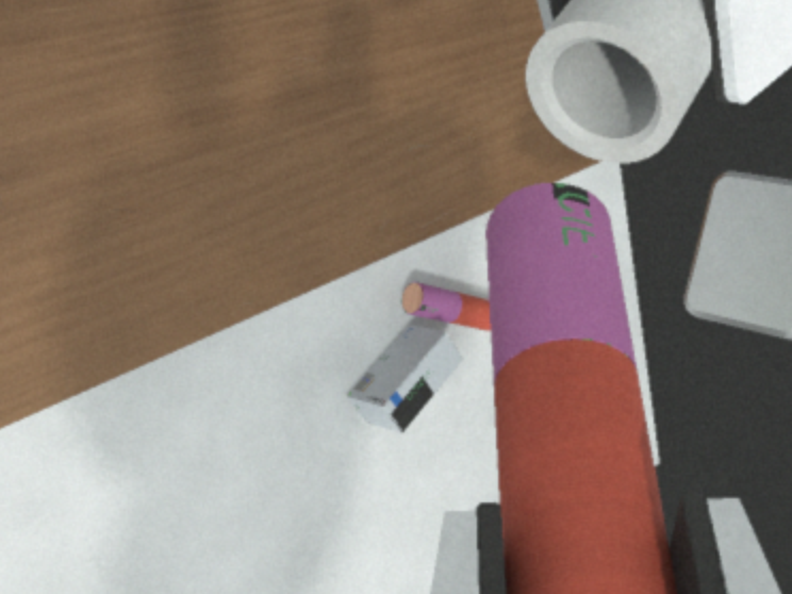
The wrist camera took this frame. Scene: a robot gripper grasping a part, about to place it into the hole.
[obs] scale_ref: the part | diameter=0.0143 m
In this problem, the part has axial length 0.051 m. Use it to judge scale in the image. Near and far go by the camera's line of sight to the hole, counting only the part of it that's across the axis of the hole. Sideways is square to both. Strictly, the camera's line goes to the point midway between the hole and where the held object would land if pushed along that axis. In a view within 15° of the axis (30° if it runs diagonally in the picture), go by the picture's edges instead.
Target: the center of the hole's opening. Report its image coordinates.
(600, 95)
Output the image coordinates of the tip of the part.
(548, 229)
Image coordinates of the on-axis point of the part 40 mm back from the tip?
(583, 540)
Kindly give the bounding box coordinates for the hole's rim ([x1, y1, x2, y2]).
[549, 45, 653, 142]
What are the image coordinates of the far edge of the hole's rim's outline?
(577, 131)
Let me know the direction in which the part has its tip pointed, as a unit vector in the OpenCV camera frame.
[-0.05, -0.74, 0.67]
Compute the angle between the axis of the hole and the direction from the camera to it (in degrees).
40.7 degrees
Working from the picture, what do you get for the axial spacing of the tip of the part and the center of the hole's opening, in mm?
27.9 mm
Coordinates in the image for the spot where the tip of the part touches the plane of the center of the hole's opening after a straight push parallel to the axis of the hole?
(636, 94)
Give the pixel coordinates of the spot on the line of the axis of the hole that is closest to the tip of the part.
(509, 227)
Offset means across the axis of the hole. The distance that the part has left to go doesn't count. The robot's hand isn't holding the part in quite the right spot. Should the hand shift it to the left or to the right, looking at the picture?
It should shift it to the left.
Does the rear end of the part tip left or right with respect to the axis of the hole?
Right
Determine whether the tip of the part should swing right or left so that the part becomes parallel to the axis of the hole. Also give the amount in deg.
Right, 25.4 degrees
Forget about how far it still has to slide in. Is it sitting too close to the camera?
Yes
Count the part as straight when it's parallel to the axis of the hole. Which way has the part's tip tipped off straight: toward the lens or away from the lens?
Away from the lens, by 13.9°.
